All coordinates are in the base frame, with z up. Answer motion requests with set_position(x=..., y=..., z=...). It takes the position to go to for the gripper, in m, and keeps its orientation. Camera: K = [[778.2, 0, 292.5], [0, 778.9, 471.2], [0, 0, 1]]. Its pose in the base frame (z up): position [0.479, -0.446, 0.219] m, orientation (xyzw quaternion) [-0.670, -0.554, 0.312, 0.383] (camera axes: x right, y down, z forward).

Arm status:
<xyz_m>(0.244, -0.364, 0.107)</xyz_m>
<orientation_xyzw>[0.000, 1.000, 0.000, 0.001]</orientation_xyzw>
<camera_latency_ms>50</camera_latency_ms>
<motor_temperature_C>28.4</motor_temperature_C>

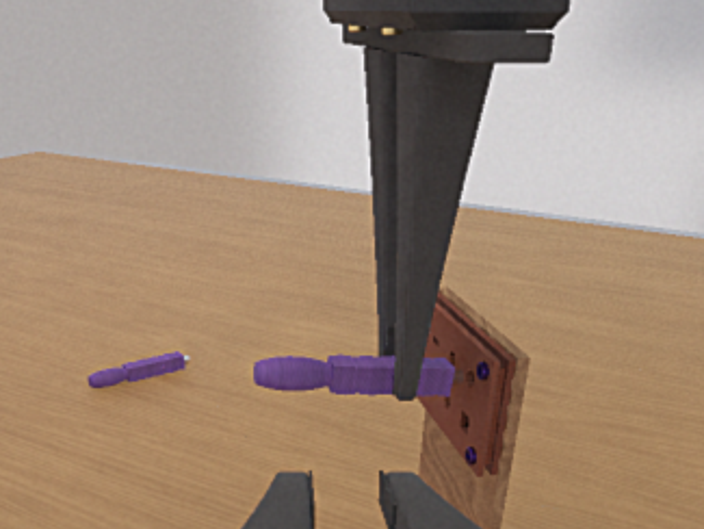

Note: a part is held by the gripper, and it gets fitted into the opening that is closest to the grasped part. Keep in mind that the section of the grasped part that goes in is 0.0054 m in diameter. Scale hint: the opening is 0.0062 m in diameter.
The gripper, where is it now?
(0.244, -0.364, 0.107)

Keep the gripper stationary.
set_position(x=0.244, y=-0.364, z=0.107)
